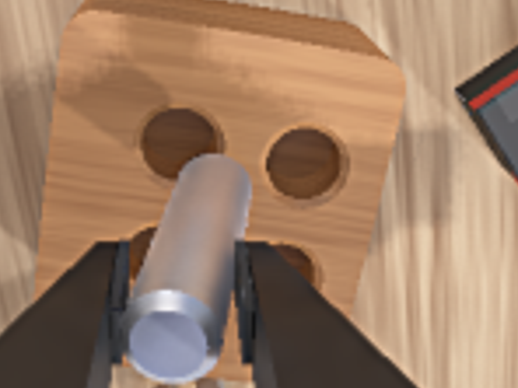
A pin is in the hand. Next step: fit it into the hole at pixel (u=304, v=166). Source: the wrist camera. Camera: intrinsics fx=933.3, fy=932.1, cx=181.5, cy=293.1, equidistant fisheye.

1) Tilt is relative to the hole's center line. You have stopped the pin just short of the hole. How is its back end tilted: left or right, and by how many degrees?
Left, 8°
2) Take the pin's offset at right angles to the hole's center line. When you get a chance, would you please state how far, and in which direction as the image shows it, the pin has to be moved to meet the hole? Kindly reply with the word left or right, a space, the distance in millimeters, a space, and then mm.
right 16.4 mm
